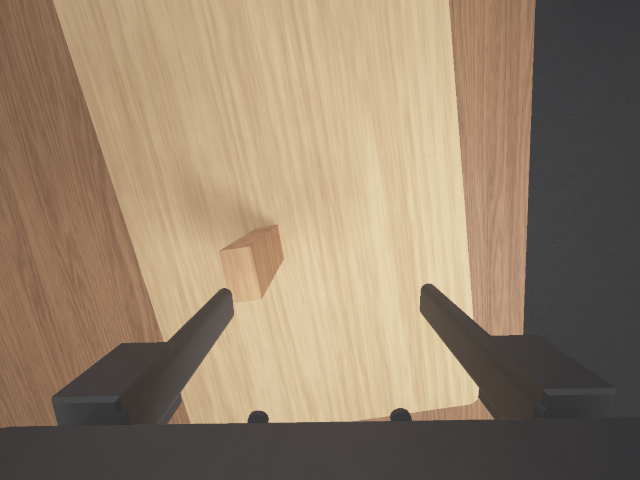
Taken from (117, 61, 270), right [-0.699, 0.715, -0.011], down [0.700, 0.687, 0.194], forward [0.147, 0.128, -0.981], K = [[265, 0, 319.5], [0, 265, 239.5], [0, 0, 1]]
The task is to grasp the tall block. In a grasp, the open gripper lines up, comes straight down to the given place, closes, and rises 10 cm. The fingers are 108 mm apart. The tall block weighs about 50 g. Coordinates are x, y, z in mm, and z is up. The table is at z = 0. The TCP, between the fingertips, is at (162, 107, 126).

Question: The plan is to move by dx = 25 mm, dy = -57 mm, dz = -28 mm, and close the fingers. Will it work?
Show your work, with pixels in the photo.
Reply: Open fingertips: (159, 254) and (319, 250)
Their height above the table: 98 mm
Way in: clear.
The fingers overlap it by 5 mm from their tips.
Width at the pads: 22 mm
Once gripped, the pads press on it head-on.
Weight: about 50 g
Center of mass: (259, 255), 13 mm horizontally from the middle of where it's gripped
The pads can hold that.
Answer: Yes.

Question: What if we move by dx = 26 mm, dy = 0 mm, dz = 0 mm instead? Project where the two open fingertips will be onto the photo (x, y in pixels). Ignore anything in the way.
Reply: (205, 331) and (386, 328)

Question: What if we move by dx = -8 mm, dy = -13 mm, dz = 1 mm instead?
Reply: (225, 280) and (415, 275)

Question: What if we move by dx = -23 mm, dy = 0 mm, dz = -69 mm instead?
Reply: (279, 249) and (410, 246)

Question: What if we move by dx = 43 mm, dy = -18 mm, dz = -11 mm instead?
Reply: (174, 321) and (343, 318)
